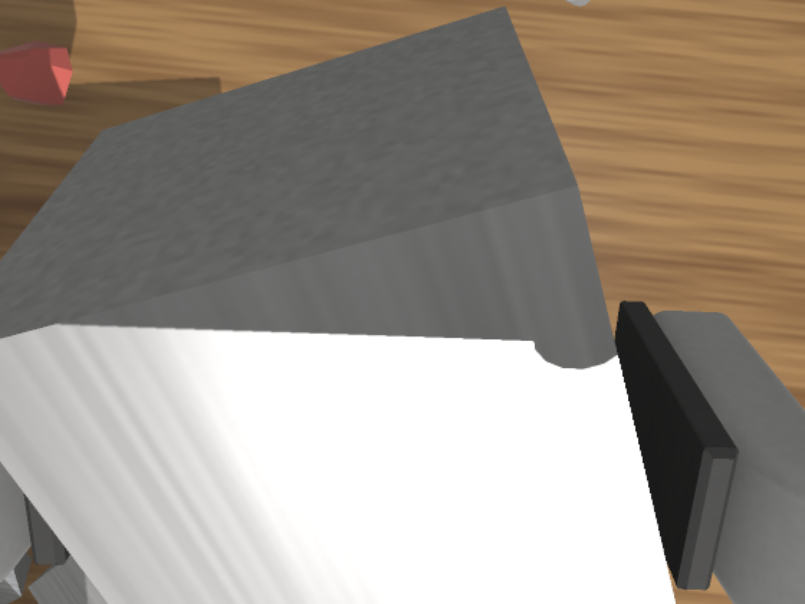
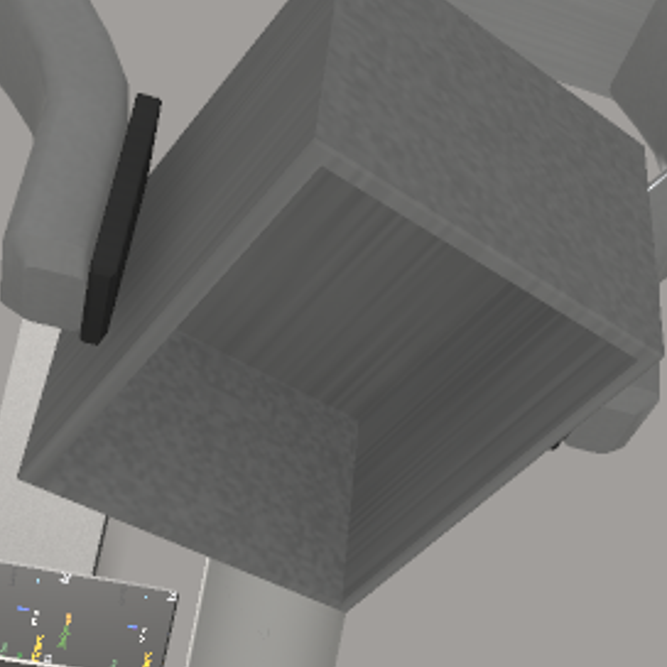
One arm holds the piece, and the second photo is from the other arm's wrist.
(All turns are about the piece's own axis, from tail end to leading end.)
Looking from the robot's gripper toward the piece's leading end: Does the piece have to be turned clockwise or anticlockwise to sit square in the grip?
Clockwise
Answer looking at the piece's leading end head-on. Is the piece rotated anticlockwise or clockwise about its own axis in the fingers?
Clockwise
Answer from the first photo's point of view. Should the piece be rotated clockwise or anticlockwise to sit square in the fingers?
Clockwise
